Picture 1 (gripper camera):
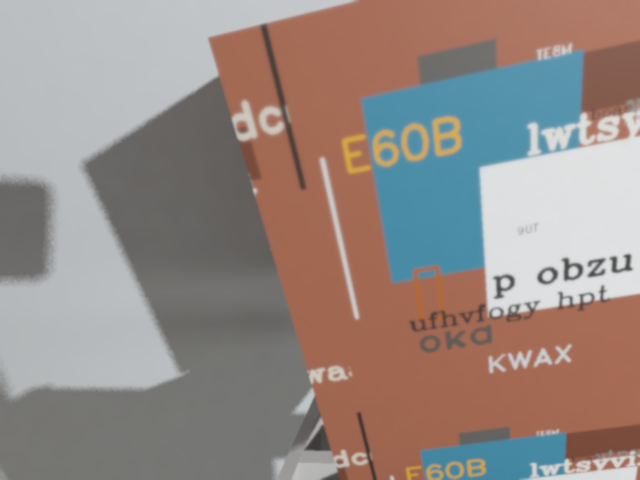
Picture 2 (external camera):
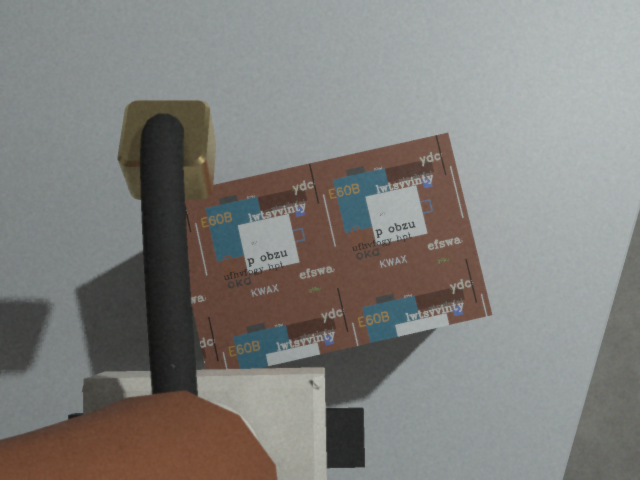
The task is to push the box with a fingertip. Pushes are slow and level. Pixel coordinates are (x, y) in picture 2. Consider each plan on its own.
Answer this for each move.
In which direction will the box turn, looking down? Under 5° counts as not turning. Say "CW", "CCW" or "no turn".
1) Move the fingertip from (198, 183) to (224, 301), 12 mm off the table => CCW
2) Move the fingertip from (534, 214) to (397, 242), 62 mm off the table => no turn
